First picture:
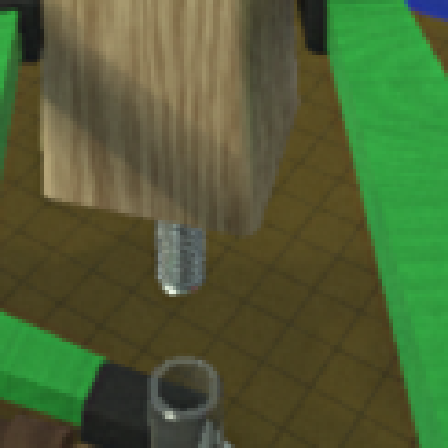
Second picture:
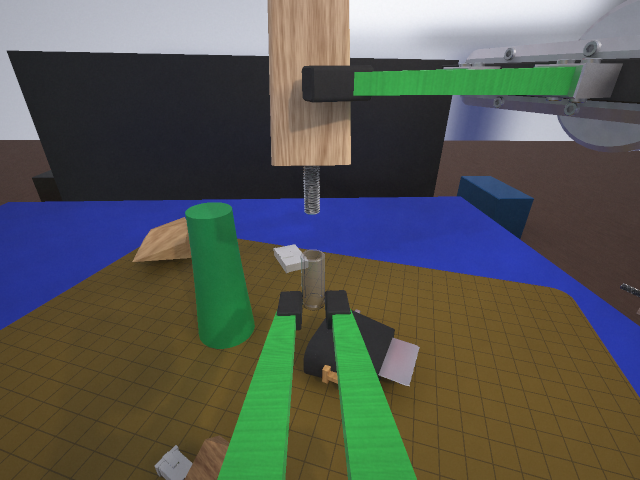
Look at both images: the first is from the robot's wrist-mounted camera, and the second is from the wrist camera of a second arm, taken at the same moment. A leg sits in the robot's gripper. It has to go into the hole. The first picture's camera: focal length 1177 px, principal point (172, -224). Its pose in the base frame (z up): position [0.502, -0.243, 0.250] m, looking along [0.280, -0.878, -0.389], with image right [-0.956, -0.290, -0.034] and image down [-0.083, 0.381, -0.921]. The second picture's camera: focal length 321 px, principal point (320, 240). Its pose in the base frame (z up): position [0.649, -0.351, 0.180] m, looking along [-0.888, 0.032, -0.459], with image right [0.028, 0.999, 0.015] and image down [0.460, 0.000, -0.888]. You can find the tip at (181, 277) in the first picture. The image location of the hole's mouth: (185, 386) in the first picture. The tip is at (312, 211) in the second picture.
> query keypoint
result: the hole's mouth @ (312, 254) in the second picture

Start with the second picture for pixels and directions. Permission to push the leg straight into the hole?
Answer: Yes. It's lined up and straight, so guide it straight in.
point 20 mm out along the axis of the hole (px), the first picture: (181, 269)
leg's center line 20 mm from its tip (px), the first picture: (177, 149)
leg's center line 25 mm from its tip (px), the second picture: (310, 143)
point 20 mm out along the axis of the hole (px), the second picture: (312, 208)
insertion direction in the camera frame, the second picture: [0.00, 0.89, 0.46]
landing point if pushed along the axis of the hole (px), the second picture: (312, 254)
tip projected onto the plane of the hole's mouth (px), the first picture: (185, 386)

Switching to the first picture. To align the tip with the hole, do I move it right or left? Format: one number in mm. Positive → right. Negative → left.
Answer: 0.0
